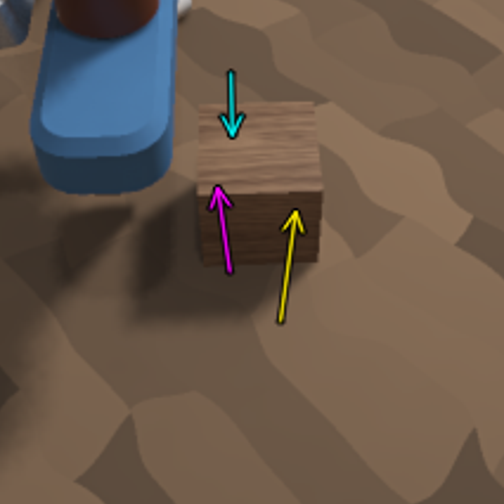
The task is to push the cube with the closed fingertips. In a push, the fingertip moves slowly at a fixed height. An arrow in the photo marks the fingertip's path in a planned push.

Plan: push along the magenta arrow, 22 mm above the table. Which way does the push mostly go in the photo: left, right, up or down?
up

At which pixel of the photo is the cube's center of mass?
(258, 184)

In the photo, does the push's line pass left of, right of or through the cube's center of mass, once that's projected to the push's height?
Left of it

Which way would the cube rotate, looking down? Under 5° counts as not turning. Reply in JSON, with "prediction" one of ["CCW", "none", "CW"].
{"prediction": "CW"}
